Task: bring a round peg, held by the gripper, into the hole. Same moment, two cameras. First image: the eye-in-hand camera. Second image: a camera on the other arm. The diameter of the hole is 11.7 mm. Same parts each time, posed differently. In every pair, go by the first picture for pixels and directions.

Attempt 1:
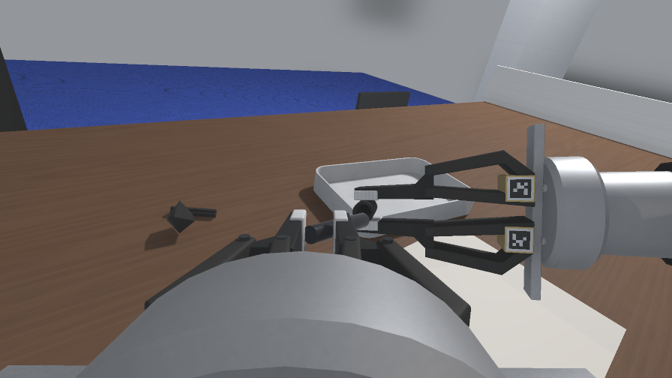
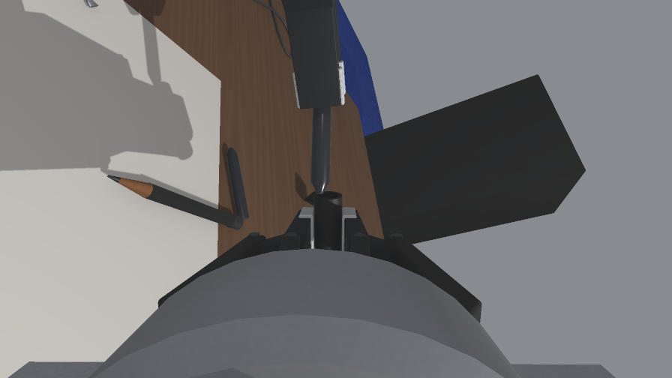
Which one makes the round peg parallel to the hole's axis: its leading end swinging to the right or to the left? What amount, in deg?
23 deg left

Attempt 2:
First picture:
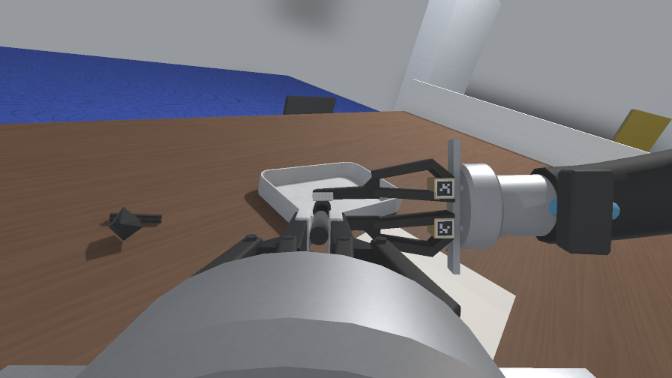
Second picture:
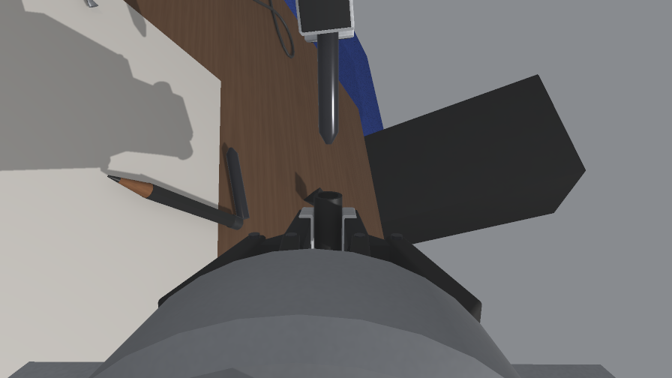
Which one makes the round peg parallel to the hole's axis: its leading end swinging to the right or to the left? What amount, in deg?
0 deg
